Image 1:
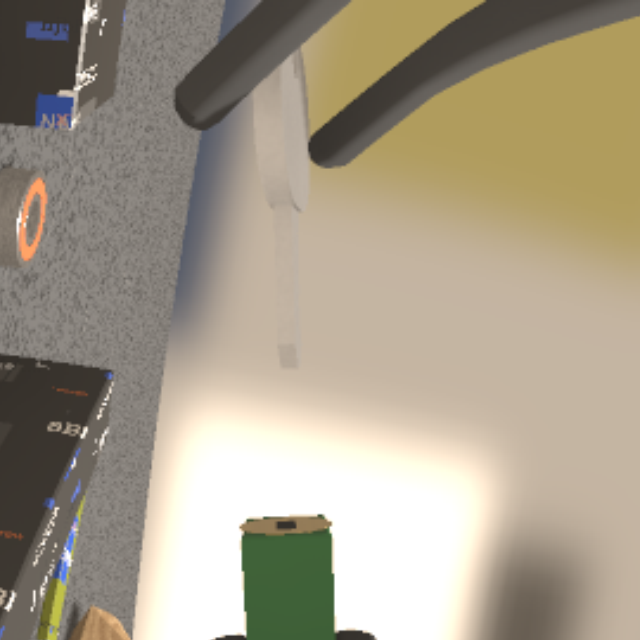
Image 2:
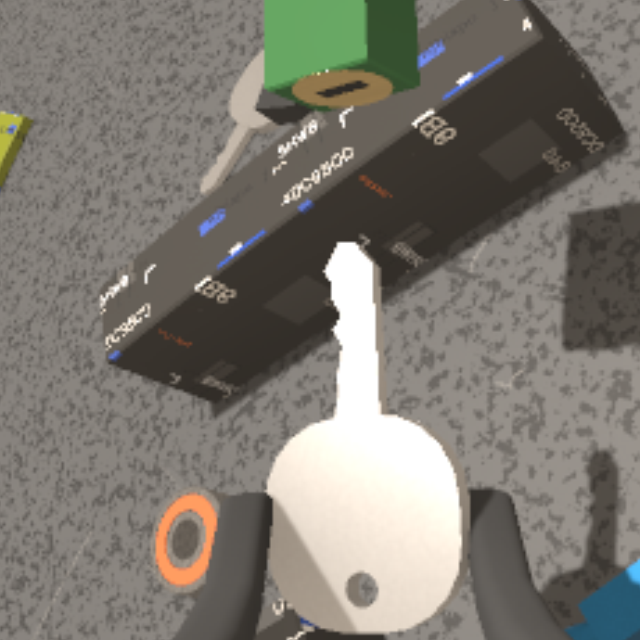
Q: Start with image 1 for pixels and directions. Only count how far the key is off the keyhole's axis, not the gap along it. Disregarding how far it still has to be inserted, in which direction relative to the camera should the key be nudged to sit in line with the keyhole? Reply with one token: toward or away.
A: away
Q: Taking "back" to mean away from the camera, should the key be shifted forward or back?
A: back
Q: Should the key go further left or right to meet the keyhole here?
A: left
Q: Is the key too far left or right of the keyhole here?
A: right
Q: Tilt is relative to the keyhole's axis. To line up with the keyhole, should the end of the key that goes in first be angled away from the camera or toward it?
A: toward
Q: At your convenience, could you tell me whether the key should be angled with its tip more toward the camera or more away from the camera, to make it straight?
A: Toward
